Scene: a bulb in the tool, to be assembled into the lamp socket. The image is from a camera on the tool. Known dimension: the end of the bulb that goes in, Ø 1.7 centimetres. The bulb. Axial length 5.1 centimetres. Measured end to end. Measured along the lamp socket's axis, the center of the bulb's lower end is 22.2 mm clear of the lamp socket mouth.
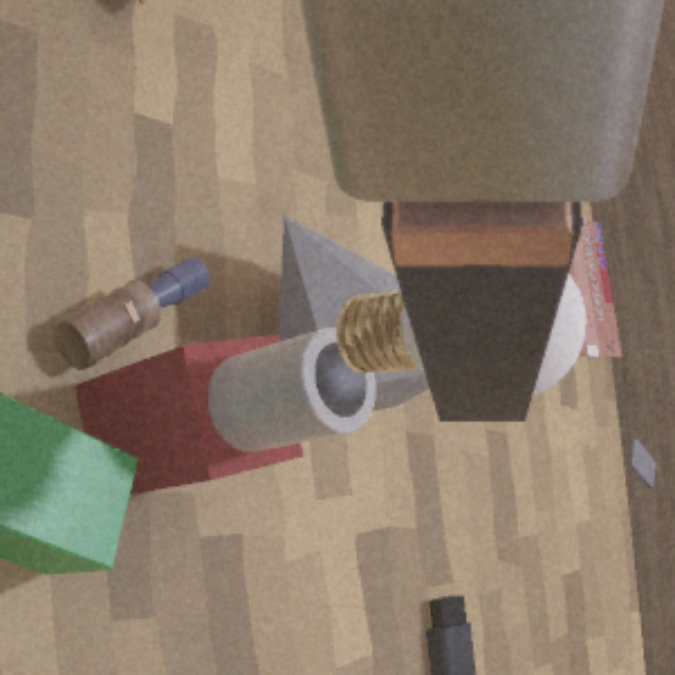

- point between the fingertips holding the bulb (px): (482, 335)
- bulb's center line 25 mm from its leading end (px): (459, 325)

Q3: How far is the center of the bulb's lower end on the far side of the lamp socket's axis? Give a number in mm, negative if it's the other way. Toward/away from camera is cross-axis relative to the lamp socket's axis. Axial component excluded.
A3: -16.1

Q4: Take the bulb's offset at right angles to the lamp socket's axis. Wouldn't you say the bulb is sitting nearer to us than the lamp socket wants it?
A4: Yes
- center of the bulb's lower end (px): (358, 334)

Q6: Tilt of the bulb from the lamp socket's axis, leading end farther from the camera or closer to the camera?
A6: closer

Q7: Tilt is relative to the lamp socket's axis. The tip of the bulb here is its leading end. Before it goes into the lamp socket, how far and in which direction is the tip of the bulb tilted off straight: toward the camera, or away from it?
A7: 2.7° toward the camera

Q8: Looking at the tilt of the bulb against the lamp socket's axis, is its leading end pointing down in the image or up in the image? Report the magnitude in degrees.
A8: 8.2° up
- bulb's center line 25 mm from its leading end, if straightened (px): (453, 308)
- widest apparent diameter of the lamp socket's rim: 76 px
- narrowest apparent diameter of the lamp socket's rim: 50 px
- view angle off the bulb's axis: 53.1°
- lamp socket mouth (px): (341, 379)
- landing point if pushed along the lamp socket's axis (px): (286, 355)
